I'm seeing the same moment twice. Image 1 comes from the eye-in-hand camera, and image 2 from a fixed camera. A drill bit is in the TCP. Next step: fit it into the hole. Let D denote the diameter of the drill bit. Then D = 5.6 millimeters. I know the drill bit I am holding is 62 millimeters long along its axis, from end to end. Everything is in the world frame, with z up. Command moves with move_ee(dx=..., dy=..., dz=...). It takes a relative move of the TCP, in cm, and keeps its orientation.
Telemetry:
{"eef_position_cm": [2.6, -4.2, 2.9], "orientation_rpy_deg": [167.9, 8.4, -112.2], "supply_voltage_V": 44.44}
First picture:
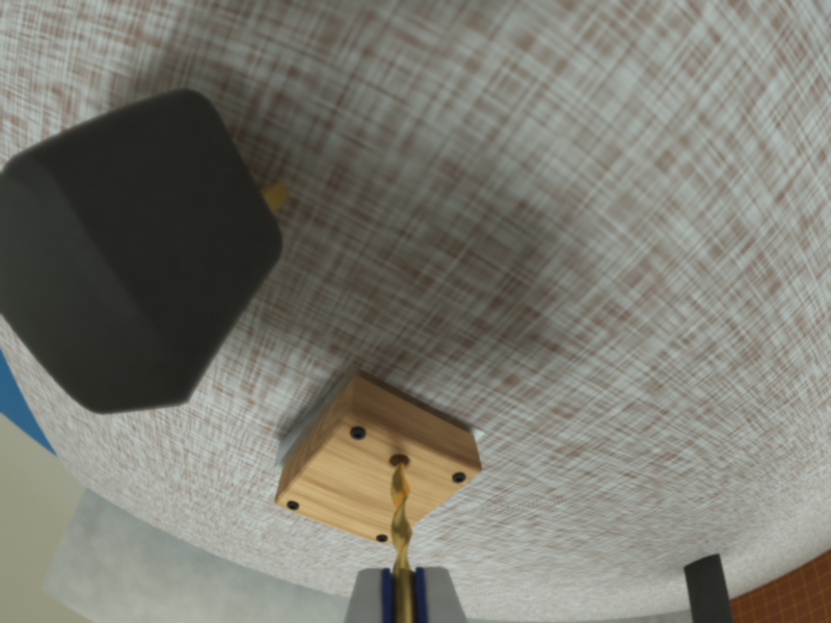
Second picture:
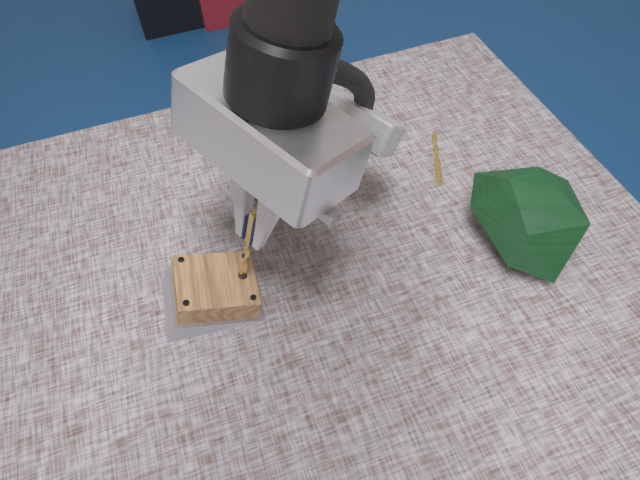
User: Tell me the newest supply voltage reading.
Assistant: 44.44 V
